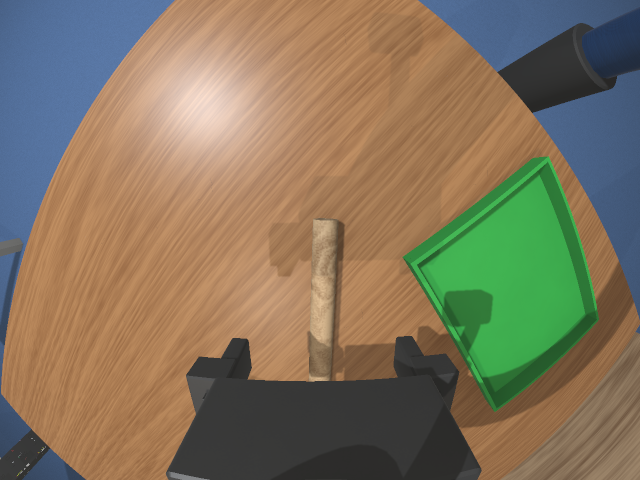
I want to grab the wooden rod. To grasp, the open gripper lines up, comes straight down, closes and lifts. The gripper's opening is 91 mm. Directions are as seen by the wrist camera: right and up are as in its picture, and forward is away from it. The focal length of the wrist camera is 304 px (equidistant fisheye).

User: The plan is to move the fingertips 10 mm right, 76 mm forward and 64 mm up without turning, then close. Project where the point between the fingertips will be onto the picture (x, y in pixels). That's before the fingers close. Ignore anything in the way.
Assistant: (333, 248)

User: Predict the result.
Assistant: It's held firmly, and lifts cleanly.
